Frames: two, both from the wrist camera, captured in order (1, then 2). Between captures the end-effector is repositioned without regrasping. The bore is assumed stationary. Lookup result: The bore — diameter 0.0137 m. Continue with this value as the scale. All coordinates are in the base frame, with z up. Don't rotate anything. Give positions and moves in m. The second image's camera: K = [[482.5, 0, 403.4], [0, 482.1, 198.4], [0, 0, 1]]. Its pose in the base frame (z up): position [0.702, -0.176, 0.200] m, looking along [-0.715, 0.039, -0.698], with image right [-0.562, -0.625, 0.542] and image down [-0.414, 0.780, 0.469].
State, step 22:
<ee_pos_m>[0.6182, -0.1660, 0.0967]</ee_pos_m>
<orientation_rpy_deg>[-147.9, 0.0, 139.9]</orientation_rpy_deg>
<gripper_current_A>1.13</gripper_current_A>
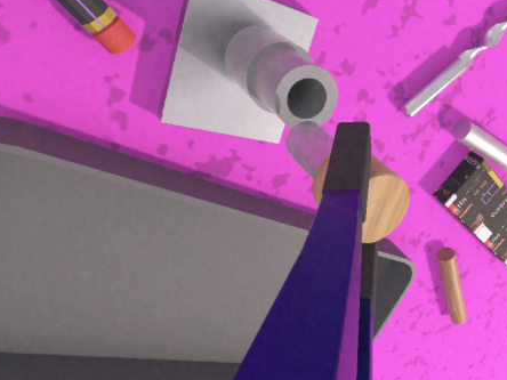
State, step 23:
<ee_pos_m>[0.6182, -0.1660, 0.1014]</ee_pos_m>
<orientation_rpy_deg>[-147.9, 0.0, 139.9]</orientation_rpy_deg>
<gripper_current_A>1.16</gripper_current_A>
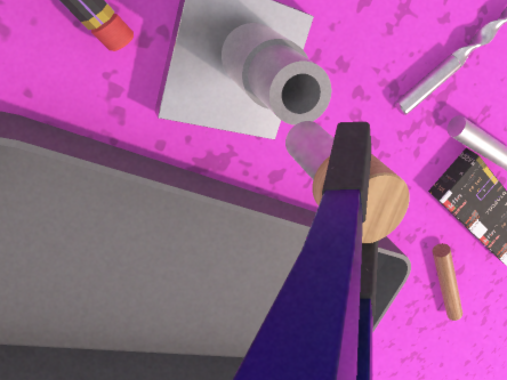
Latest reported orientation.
[-147.9, 0.0, 139.9]
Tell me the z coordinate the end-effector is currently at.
0.1014 m
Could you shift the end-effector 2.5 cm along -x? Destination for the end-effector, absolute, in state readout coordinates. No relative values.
[0.5932, -0.1660, 0.1014]
